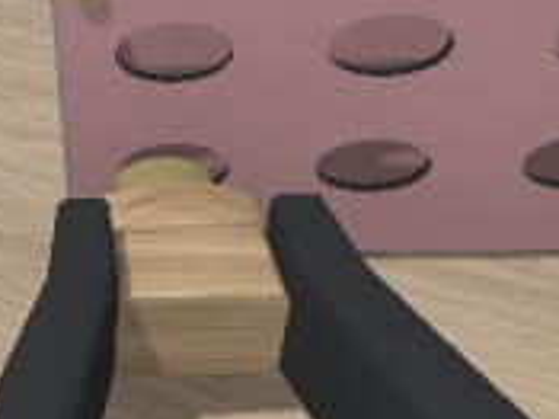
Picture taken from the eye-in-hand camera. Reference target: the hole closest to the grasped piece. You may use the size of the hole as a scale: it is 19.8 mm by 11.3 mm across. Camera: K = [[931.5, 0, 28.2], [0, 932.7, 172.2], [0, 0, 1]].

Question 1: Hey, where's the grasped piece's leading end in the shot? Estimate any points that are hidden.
(162, 176)
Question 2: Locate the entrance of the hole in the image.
(174, 169)
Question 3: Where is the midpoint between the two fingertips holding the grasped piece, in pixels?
(185, 253)
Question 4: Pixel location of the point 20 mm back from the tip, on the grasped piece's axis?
(179, 246)
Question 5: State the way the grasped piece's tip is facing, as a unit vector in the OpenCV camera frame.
[-0.01, -0.56, 0.83]
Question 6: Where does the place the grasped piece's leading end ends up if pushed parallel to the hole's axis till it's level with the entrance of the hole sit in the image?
(162, 170)
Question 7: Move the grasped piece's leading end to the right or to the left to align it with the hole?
Right
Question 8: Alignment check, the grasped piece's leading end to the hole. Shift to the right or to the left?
Right
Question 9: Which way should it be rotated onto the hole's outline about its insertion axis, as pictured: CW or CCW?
CCW
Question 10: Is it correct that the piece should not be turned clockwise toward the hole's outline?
Yes
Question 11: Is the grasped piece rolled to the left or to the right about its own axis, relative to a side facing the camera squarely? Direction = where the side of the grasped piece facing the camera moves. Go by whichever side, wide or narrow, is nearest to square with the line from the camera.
Right
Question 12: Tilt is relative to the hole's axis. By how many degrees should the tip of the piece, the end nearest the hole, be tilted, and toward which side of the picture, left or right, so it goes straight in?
7° to the right
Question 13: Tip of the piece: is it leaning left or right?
Left.
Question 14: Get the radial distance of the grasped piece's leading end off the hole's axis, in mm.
2
